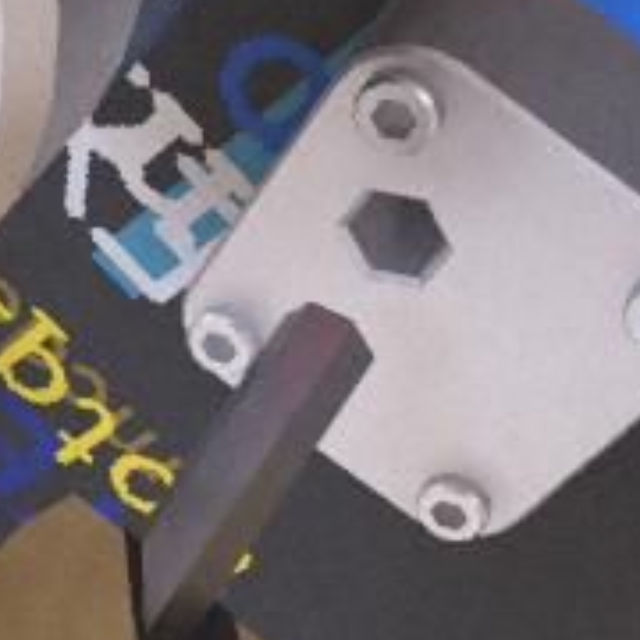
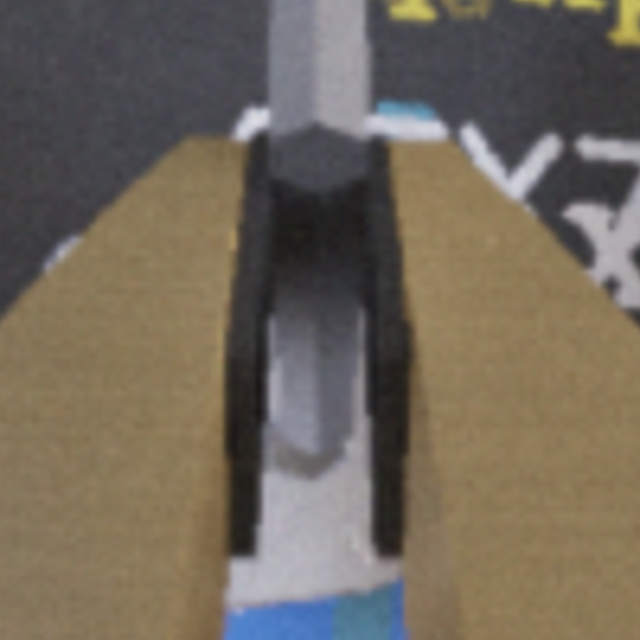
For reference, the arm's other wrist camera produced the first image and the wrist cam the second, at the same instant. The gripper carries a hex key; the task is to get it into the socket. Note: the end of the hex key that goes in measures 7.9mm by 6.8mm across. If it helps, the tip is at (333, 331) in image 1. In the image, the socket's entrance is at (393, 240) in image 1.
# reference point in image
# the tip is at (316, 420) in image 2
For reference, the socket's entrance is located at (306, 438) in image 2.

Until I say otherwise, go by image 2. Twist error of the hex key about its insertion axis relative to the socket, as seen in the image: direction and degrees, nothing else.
clockwise 10°
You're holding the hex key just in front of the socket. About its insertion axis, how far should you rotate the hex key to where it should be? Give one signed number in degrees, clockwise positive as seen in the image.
-10°
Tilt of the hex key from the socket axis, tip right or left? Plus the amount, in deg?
right, 3°
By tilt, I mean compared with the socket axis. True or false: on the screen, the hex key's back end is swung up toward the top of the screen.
True
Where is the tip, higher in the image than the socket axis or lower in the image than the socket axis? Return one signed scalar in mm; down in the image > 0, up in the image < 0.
-0.2
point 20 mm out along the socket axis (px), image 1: (300, 390)
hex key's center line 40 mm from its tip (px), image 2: (317, 155)
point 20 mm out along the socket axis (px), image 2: (320, 411)
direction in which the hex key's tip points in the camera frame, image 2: [0.02, 0.58, 0.81]
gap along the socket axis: 12.6 mm
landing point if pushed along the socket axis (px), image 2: (308, 436)
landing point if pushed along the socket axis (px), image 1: (390, 240)
